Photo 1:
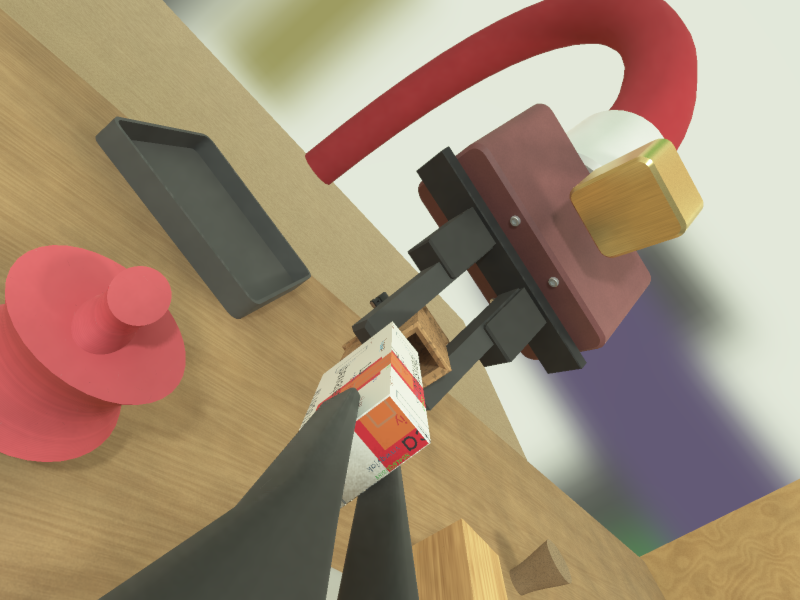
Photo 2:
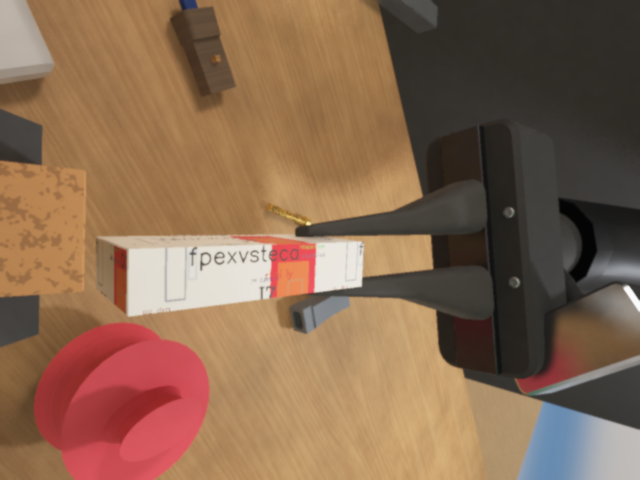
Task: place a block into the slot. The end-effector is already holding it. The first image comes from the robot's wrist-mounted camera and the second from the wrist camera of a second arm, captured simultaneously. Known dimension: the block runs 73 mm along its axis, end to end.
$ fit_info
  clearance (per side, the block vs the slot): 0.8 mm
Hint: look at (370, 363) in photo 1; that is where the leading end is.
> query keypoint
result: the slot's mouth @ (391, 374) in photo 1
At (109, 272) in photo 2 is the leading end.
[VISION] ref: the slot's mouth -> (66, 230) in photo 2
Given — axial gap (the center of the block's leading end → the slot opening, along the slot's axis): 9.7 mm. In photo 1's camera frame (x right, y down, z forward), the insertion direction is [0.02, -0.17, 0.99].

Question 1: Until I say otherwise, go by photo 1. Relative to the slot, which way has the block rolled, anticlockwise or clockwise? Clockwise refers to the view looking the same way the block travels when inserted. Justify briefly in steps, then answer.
Across its leading end, its midline runs from (357, 347) to (383, 378)
Matched to the slot, that would run from (358, 347) to (381, 379)
So it's rolled about 4° anticlockwise
Answer: Anticlockwise

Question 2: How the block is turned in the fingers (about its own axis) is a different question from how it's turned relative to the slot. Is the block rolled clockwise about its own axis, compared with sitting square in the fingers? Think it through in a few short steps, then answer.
Across its leading end, its midline runs from (357, 347) to (383, 378)
Square in the fingers, that would run from (360, 346) to (380, 380)
So it's rolled about 9° anticlockwise
Answer: No

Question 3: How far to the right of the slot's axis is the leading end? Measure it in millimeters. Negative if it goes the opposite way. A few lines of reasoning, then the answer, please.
Leading end at (370, 363), slot at (391, 374)
Gap along the axis ≈ 9.7 mm
Pushed straight in, it lands at (372, 356)
Its miss has a component of 22.0 px to the left
Scale that way ≈ 2.61 px/mm
Offset = 22.0 / 2.61 = 8.4 mm
Answer: -8.4

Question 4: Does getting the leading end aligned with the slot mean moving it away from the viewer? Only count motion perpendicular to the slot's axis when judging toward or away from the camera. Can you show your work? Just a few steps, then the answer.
Photo 1: leading end at (370, 363), slot at (391, 374)
Photo 2: leading end at (109, 272), slot at (66, 230)
Let g be the gap along the axis, d the offset away from photo 1's camera, and s the offset to the right in photo 1
s ≈ -8.4 mm
In photo 1 it looks -2.9 mm out along the axis: 0.31 g + 0.95 d + 0.06 s = -2.9
In photo 2 it looks 9.3 mm out along the axis: 0.99 g - 0.11 d + 0.11 s = 9.3
Solving: g = 9.7 mm, d = -5.7 mm
Answer: Yes

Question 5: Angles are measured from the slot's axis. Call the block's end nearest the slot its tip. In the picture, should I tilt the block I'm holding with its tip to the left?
No

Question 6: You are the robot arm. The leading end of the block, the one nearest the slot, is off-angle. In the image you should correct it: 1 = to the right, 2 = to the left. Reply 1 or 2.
1
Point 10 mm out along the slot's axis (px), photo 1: (389, 383)
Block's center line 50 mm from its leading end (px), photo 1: (361, 419)
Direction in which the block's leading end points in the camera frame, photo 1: [-0.02, -0.18, 0.98]
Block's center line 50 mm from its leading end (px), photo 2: (278, 261)
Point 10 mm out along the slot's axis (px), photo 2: (113, 231)
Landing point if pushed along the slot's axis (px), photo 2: (64, 273)

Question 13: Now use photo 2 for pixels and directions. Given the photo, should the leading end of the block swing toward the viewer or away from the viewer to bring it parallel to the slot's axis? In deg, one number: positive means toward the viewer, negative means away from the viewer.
1
